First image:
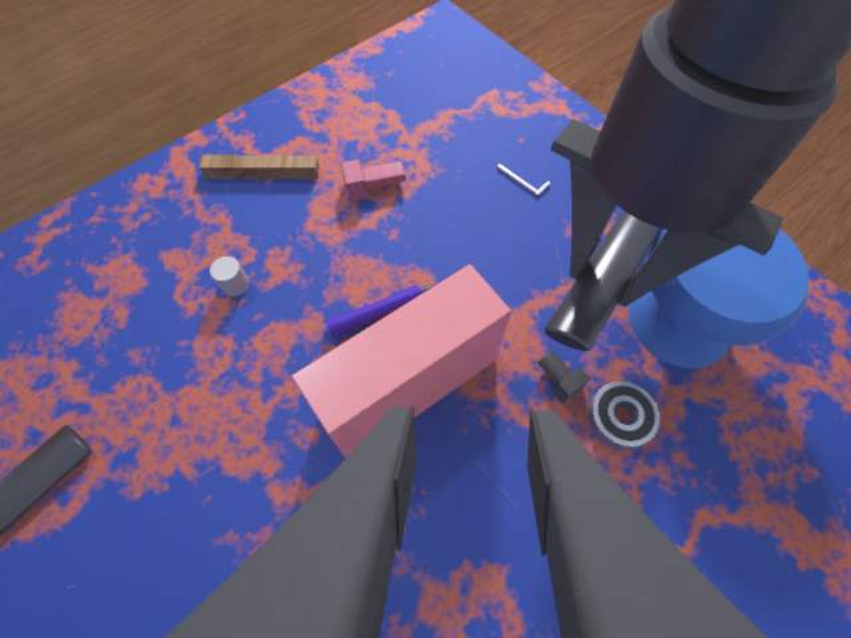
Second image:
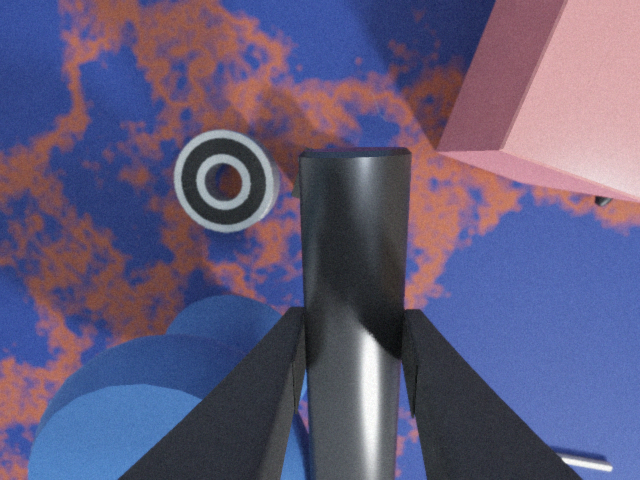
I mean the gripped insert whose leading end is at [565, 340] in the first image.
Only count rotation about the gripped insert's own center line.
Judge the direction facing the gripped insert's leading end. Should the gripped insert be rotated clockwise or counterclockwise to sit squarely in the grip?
Clockwise
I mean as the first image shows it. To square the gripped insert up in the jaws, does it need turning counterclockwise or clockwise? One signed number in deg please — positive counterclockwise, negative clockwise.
-14
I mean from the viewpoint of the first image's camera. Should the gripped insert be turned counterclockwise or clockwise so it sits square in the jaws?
Clockwise
